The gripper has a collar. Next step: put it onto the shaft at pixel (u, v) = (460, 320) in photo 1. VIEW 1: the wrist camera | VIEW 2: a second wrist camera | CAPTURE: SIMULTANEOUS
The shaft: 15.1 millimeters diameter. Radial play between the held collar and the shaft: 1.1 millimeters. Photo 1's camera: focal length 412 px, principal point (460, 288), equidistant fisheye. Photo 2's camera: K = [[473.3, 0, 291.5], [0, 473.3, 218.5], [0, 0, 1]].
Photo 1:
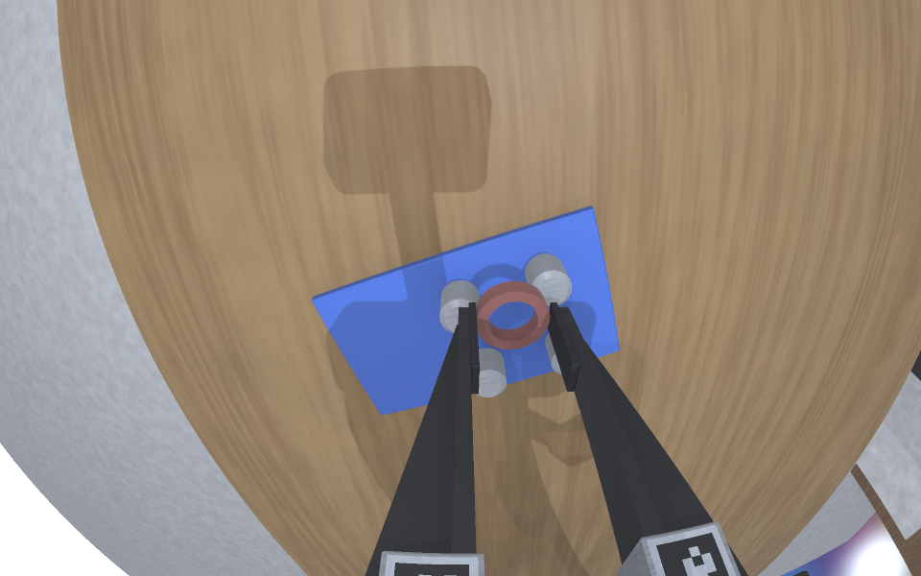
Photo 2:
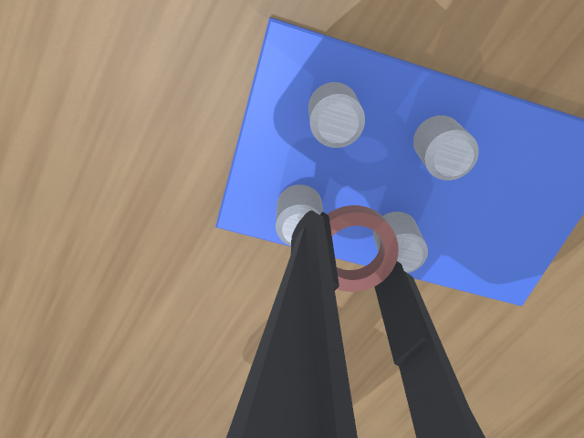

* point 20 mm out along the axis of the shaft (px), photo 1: (460, 353)
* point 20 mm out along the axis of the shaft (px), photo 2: (420, 296)
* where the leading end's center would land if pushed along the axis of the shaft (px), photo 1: (510, 307)

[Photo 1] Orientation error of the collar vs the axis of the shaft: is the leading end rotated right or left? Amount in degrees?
left, 2 degrees
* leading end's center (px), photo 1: (510, 310)
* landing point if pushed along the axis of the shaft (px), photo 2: (350, 240)

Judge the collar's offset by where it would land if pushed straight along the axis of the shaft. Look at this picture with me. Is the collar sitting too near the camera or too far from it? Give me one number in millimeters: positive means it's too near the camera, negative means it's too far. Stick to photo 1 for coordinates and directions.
+3.3 mm

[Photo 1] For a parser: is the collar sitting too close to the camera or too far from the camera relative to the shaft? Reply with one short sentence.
It is too close to the camera.
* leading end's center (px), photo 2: (351, 244)
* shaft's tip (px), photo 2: (405, 257)

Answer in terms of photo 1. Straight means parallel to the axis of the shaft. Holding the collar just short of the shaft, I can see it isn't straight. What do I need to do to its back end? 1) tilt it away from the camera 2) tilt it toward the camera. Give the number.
2

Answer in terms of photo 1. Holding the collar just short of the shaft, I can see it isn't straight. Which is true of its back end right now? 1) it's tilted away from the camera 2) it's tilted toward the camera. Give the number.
1
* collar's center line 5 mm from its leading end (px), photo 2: (354, 251)

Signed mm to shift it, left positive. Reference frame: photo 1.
18.1 mm

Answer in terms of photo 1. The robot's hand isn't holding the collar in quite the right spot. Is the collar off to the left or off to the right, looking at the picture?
It's off to the right.
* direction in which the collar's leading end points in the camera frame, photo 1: [-0.04, -0.57, 0.82]
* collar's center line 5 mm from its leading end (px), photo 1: (512, 319)
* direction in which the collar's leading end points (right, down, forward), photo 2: [-0.03, -0.36, 0.93]
